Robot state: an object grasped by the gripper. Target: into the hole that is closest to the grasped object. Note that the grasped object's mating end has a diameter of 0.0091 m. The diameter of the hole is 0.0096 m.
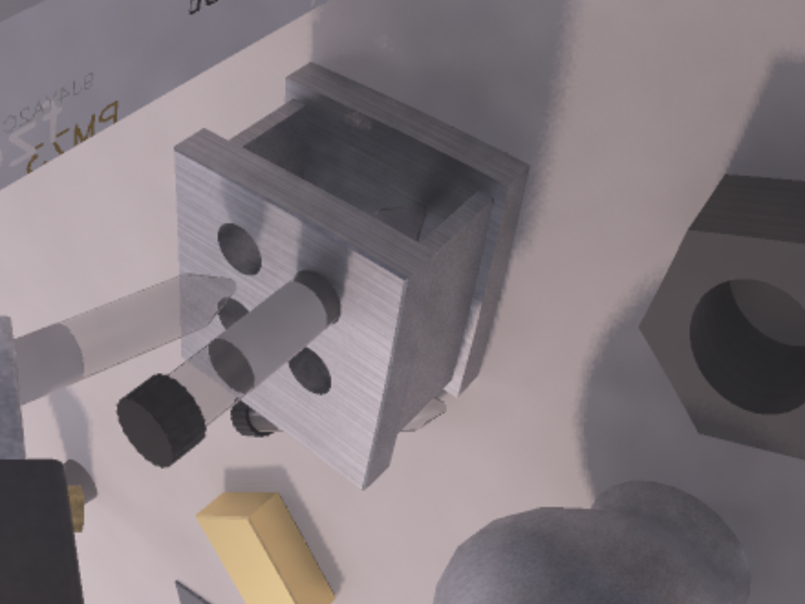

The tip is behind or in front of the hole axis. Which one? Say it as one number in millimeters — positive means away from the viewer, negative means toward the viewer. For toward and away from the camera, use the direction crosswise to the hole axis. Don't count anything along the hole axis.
3

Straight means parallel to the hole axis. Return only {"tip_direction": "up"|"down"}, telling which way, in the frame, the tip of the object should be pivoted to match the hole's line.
{"tip_direction": "up"}

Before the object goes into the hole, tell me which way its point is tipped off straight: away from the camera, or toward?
Away

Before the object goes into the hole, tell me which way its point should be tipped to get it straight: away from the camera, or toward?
Toward

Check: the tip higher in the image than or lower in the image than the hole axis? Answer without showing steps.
lower

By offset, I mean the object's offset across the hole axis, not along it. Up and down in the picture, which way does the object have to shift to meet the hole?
Up
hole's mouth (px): [239, 249]
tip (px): [231, 285]
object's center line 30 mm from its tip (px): [79, 347]
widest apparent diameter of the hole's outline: 60 px
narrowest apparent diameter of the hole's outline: 34 px
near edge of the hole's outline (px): [253, 239]
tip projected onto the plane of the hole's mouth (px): [244, 275]
